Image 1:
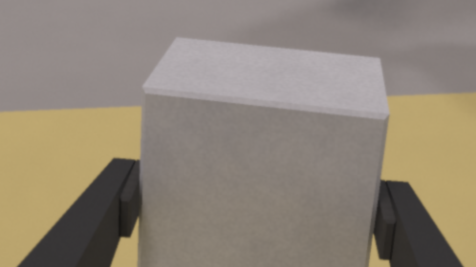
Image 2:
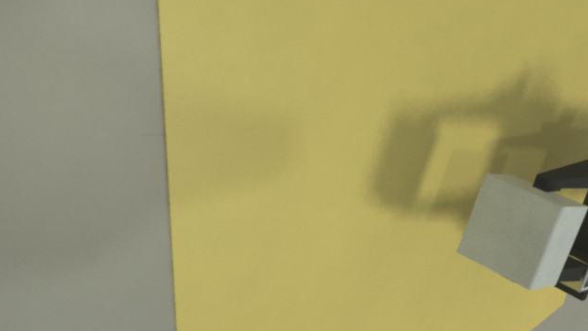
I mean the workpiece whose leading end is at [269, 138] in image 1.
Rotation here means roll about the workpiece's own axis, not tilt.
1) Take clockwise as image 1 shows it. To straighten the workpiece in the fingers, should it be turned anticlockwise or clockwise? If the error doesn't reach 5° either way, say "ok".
ok
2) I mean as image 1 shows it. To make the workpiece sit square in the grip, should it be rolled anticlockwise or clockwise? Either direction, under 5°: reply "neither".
neither
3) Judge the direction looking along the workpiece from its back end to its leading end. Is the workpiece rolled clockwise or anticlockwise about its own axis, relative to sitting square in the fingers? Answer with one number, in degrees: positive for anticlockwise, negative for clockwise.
0
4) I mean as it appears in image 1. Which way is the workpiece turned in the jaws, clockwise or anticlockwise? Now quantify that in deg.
0°
